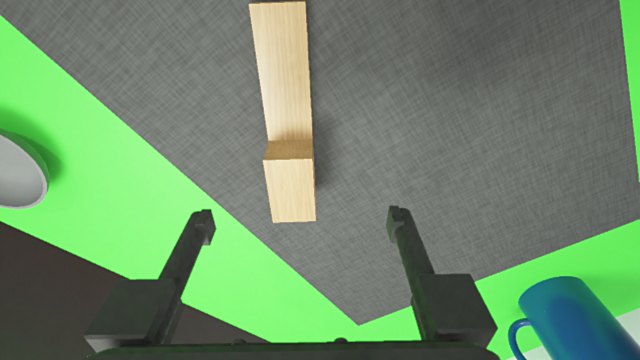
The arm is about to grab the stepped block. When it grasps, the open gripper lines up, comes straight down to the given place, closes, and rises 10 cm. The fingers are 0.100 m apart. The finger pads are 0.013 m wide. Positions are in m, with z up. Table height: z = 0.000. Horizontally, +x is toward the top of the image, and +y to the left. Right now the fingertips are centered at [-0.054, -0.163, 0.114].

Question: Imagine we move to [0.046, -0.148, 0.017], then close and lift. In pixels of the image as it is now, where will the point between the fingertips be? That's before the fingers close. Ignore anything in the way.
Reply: [278, 3]

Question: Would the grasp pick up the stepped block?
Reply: No.
